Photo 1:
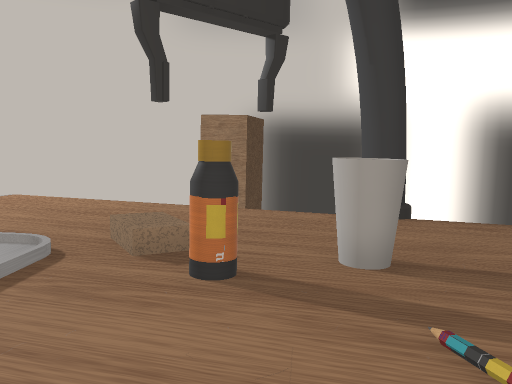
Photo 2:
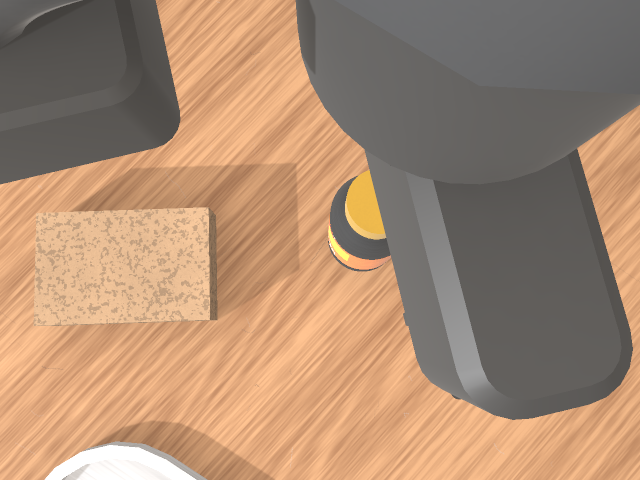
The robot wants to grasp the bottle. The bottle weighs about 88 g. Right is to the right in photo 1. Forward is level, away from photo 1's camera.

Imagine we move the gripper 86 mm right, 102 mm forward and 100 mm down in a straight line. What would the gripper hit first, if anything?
The bottle
